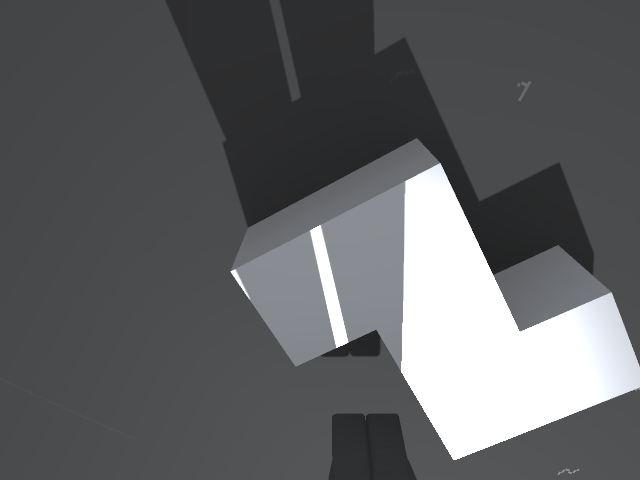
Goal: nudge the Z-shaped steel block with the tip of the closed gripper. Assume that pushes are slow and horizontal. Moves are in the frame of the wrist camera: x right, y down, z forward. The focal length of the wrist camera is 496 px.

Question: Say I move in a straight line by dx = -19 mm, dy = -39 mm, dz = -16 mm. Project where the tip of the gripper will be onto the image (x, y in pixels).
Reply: (291, 292)

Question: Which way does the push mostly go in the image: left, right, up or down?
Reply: up

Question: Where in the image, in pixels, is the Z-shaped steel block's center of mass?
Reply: (435, 301)

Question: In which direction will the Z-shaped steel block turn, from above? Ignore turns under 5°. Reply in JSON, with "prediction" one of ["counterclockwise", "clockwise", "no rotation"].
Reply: {"prediction": "clockwise"}
